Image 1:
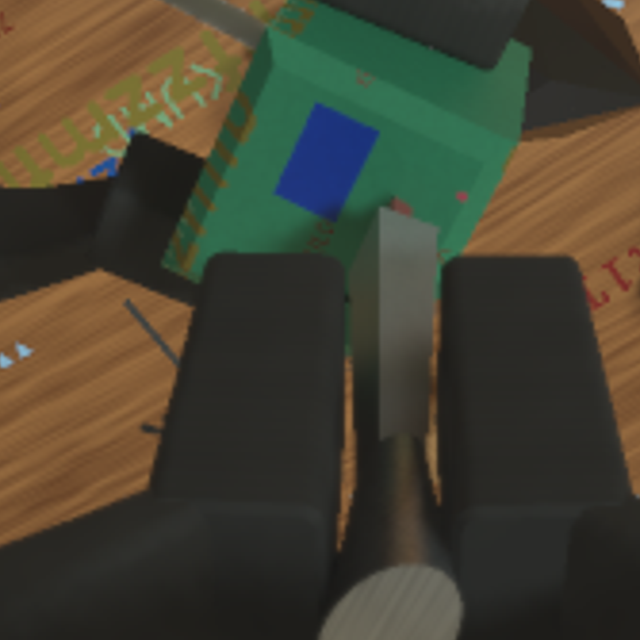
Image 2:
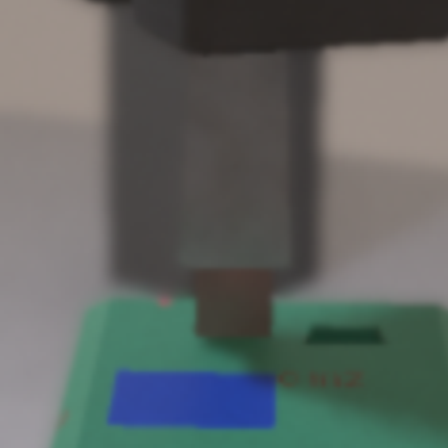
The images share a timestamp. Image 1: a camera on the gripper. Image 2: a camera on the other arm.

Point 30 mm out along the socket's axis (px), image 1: (298, 474)
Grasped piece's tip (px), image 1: (393, 221)
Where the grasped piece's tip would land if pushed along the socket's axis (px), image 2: (233, 335)
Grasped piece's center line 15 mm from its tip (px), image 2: (237, 93)
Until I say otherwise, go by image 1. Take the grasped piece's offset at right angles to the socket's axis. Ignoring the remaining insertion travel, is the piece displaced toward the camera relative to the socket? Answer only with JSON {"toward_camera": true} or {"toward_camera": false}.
{"toward_camera": true}
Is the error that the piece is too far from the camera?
No
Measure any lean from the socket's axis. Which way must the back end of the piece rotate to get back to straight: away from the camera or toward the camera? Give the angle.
Toward the camera, 2°
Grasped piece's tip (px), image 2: (233, 331)
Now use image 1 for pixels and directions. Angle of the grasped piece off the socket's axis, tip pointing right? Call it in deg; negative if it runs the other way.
-8
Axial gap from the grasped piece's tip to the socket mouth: 0.3 mm
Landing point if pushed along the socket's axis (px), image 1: (393, 220)
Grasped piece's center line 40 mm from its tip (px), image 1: (390, 522)
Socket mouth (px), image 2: (344, 334)
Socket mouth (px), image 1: (364, 285)
